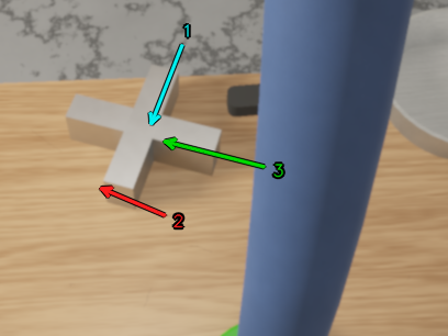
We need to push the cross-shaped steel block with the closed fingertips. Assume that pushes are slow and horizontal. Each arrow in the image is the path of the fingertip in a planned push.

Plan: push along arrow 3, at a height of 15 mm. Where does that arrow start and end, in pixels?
From [263, 166] to [165, 141]

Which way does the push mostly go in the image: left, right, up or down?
left

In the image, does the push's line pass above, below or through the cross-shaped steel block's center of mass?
Through it

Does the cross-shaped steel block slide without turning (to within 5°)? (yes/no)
yes
